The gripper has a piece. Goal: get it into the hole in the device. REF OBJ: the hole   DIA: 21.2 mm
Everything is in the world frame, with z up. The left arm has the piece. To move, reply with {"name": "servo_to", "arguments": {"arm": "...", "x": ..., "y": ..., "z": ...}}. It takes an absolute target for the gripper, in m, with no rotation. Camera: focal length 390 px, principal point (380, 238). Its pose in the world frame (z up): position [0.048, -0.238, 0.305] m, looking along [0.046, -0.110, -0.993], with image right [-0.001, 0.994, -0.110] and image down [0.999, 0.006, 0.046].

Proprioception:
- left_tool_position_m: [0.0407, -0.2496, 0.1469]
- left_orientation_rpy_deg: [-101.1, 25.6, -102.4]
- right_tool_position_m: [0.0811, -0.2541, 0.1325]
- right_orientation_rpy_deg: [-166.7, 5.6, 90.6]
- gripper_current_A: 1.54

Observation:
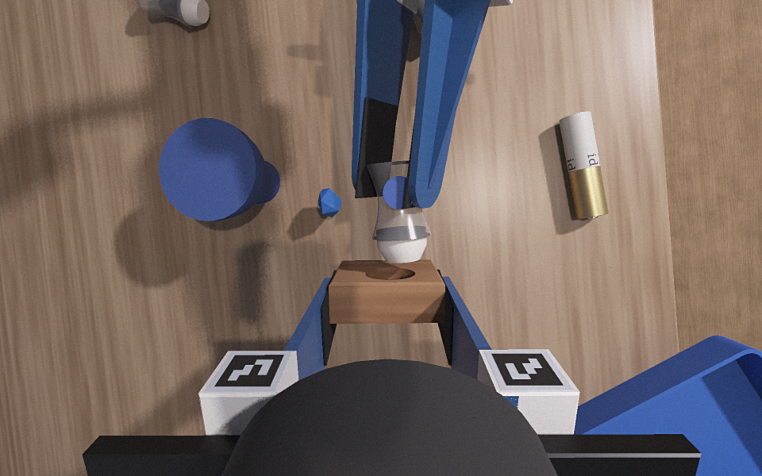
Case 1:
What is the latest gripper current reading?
1.54 A
